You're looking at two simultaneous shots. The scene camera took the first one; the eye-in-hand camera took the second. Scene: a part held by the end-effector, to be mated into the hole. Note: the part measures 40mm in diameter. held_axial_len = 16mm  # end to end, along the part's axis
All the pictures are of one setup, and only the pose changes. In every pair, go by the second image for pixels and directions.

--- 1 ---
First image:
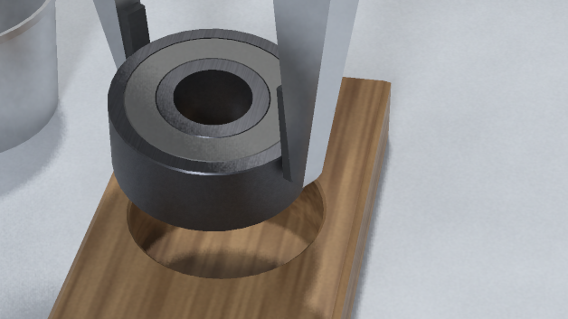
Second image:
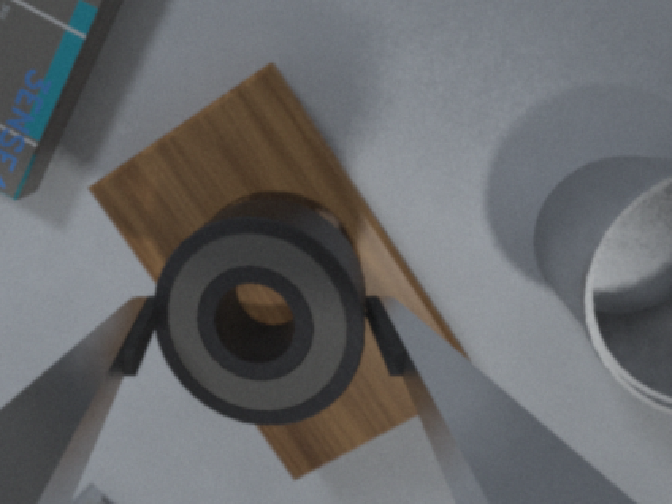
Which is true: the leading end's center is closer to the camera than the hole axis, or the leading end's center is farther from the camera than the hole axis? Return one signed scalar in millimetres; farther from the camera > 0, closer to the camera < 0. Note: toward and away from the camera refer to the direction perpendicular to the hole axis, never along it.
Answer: -2.8
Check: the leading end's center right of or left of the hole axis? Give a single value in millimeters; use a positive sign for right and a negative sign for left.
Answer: -0.5
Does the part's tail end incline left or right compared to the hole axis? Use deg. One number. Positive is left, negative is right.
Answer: 7.4
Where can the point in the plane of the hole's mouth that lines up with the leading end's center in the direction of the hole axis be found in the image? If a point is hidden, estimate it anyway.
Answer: (275, 262)

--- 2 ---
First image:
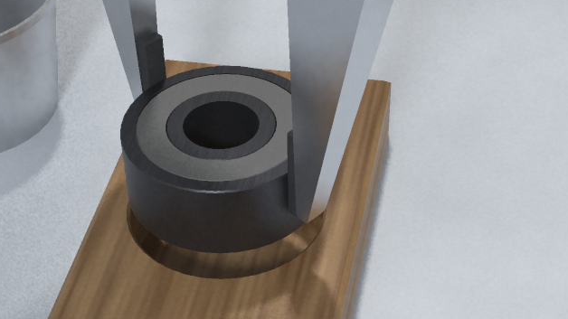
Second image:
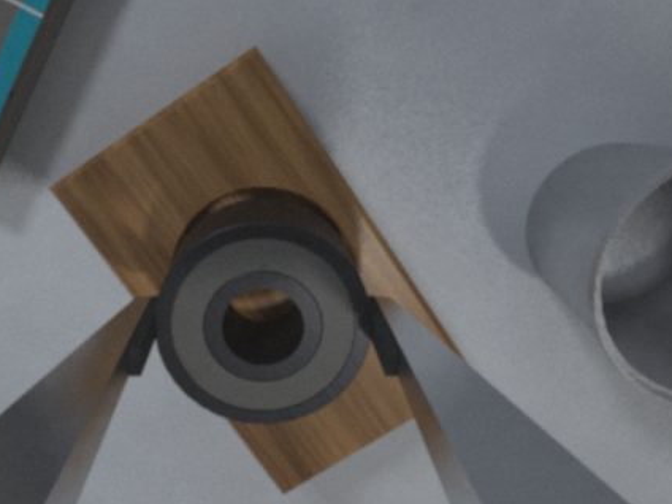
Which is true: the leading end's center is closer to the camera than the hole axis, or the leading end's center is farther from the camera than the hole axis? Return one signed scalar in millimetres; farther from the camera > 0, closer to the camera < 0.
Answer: 0.0
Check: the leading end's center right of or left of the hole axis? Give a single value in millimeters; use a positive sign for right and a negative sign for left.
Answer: 0.0
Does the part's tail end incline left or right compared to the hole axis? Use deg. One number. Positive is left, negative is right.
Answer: 0.0
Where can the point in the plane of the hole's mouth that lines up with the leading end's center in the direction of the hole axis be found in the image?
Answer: (263, 276)
